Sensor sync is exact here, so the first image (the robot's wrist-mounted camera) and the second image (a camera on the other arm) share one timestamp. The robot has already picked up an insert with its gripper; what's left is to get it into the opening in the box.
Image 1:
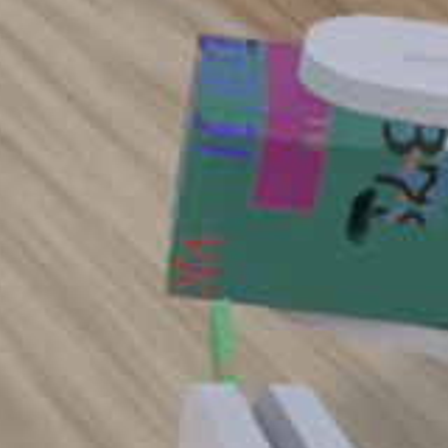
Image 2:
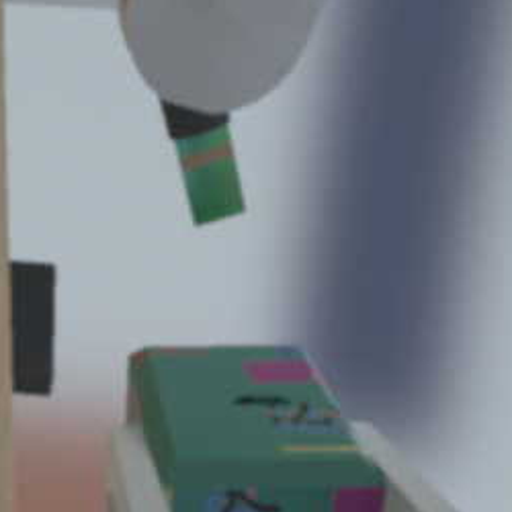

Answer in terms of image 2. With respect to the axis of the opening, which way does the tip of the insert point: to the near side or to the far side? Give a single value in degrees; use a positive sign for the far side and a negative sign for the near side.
11
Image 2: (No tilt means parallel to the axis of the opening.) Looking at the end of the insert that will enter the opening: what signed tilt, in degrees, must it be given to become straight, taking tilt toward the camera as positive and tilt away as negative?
11°
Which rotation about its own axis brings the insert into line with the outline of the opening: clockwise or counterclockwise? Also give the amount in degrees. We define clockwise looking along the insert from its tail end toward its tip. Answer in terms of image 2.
clockwise, 1 deg
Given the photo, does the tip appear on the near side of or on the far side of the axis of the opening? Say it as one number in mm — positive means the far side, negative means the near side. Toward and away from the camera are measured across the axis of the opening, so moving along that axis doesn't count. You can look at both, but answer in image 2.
10.3
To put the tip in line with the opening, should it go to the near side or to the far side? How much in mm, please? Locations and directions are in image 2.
near side, 10.3 mm
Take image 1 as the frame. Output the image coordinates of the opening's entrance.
(359, 218)
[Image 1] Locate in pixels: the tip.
(216, 317)
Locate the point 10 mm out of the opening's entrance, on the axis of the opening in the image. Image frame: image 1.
(368, 280)
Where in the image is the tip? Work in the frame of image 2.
(219, 217)
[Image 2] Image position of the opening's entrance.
(259, 399)
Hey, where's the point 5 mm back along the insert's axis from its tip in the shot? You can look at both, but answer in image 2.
(208, 168)
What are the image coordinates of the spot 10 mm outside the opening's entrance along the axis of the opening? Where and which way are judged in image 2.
(270, 292)
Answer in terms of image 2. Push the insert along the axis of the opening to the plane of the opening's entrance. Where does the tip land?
(209, 352)
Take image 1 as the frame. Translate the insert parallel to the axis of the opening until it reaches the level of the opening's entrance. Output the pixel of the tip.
(217, 232)
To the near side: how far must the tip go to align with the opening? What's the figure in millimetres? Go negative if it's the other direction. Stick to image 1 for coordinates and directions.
0.2
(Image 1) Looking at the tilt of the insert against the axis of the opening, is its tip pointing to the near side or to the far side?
near side
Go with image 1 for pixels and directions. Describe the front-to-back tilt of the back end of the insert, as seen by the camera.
Leaning away from the camera
